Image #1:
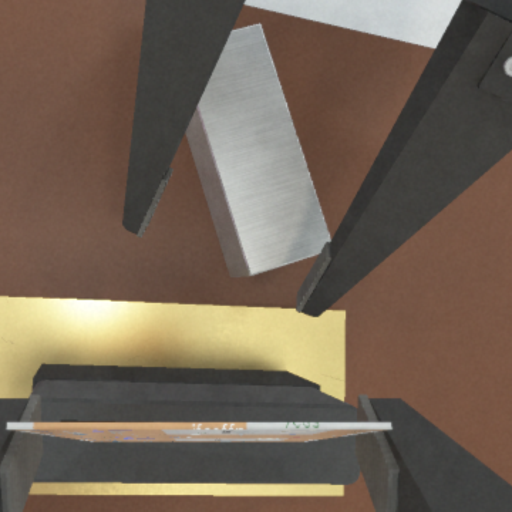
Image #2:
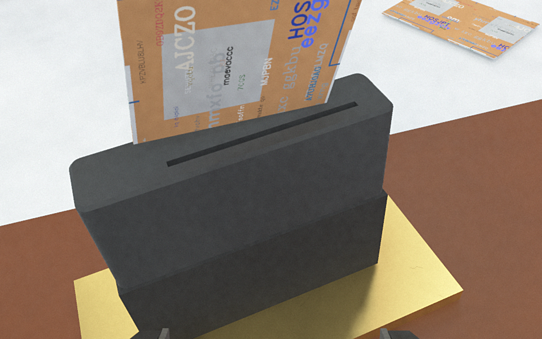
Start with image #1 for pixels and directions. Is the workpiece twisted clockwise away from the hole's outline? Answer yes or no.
No
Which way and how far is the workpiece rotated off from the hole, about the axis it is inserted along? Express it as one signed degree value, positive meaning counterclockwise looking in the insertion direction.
+2°
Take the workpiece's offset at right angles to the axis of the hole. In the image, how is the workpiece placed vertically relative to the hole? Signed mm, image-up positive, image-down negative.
-2.3 mm
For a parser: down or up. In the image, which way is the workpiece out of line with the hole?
down
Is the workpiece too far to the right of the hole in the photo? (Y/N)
Y
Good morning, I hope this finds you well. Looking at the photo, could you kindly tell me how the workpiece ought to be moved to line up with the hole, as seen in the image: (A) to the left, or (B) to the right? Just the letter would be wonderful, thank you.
A
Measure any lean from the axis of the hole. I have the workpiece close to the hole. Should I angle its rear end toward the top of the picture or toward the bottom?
Bottom
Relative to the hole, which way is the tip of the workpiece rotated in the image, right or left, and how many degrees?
Right, 8 degrees
